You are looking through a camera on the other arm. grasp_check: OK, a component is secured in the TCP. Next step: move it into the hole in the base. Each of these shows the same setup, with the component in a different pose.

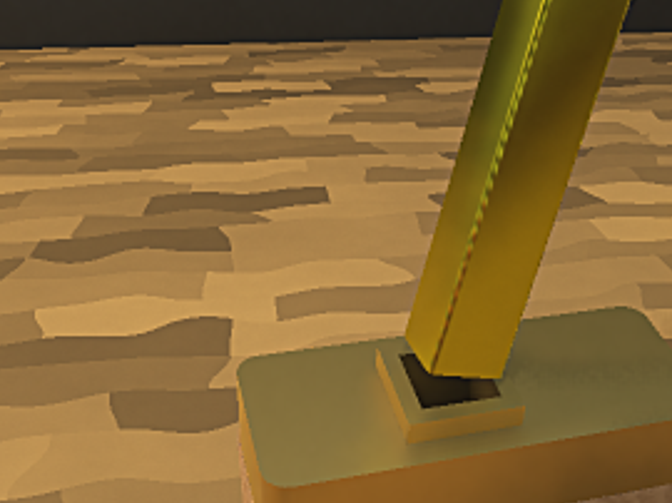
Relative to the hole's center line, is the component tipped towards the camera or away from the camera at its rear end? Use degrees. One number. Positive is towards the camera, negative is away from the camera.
-14.6
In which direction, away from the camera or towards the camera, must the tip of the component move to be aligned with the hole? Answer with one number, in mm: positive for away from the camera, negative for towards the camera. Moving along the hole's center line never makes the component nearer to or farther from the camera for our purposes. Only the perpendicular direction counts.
-2.5
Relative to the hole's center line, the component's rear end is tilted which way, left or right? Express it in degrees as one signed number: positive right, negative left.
10.1

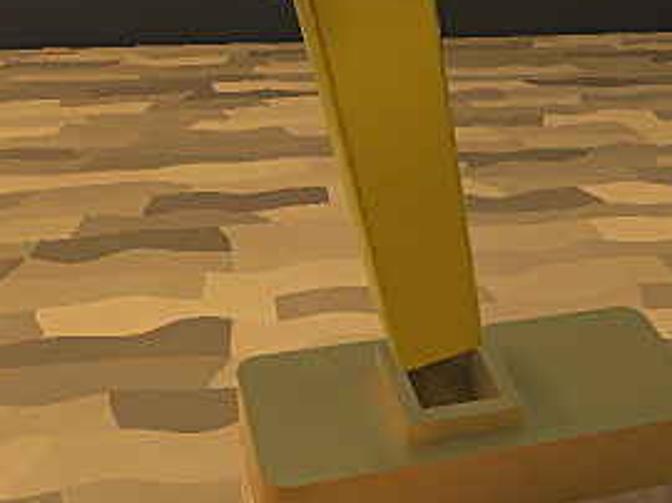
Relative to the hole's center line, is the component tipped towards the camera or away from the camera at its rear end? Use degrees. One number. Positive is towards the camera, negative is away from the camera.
13.6
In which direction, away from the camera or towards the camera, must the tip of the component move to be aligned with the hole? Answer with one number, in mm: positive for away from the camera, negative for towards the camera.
10.3
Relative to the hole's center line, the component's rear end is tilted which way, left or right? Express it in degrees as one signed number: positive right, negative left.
-10.6

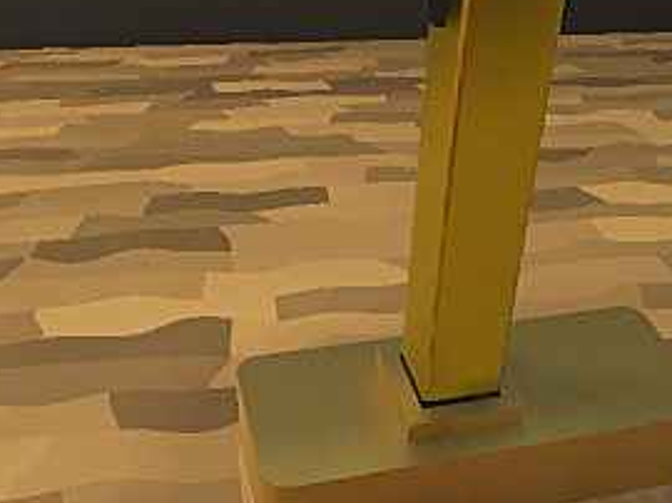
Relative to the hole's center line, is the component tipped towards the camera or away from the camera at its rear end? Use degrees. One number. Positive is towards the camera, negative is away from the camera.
0.0
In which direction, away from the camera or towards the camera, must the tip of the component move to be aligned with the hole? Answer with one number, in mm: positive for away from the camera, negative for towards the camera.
-0.1
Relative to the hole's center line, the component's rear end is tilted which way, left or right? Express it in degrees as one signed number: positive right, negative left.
0.4

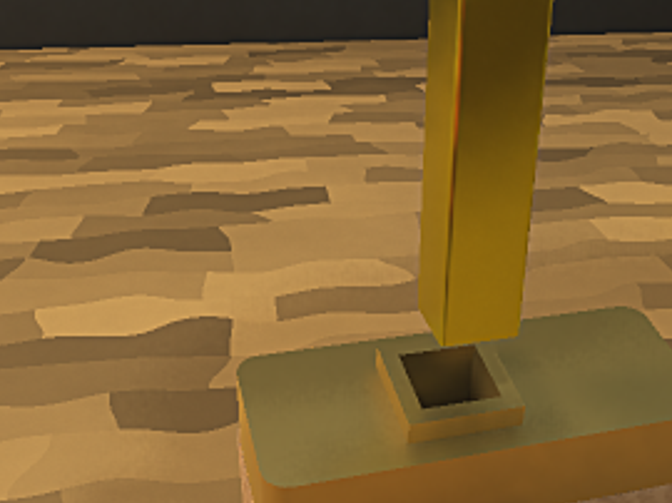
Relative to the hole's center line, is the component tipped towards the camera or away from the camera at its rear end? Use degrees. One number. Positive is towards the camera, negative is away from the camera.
-5.9
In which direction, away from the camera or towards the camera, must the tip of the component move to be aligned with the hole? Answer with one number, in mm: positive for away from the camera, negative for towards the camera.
-4.2
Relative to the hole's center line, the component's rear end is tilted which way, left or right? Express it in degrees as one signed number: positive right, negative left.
-2.5

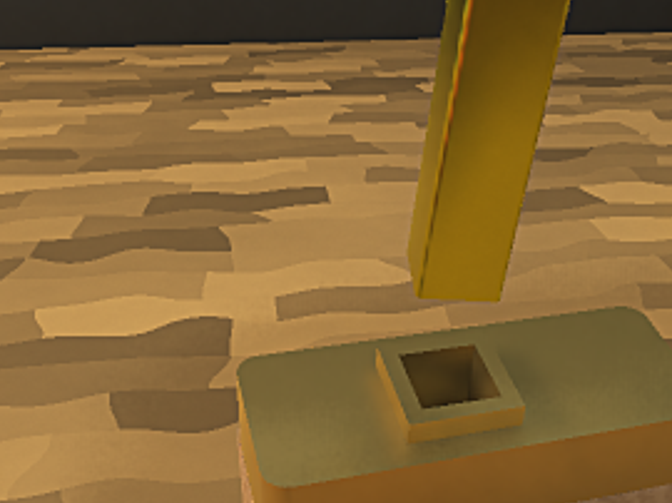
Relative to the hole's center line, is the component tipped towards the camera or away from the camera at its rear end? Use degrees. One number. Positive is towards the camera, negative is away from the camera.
-1.6
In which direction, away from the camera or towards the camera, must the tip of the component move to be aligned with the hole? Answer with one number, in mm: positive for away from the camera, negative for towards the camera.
-3.8
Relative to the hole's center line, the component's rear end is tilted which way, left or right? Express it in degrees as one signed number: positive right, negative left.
4.2

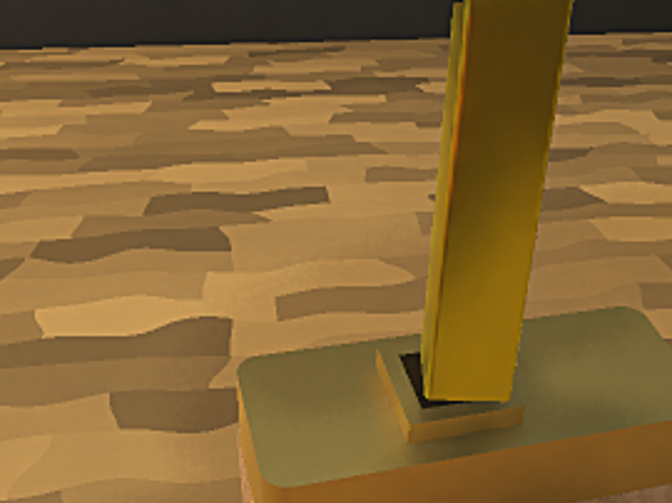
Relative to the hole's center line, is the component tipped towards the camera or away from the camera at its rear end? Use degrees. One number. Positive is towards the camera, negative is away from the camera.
-5.9
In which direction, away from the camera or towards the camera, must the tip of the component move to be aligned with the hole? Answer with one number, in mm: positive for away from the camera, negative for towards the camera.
7.7
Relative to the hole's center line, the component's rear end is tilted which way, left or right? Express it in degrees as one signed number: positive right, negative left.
0.0

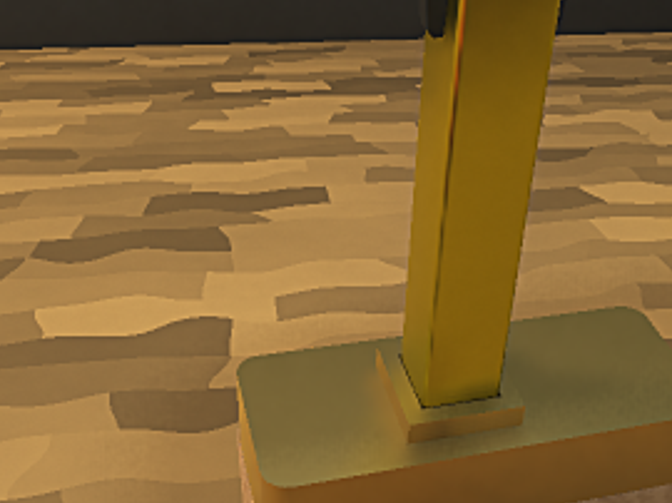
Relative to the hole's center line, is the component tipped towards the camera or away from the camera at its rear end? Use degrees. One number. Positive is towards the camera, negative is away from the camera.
0.0
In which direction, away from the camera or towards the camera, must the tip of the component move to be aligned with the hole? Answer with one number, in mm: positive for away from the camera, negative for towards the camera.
0.0
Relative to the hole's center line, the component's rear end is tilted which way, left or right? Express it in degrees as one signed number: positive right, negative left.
0.0

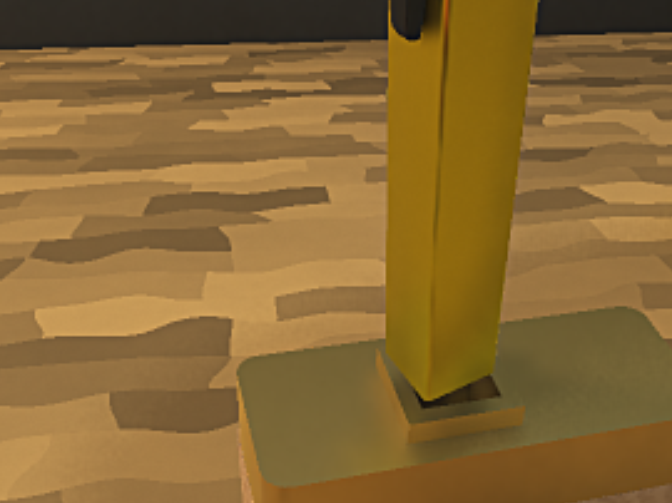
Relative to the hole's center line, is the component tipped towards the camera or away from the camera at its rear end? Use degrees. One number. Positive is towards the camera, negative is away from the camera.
6.6
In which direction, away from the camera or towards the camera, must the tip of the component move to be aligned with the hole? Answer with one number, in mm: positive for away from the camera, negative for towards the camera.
2.1
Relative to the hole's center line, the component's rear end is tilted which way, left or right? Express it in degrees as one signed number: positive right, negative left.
-1.5
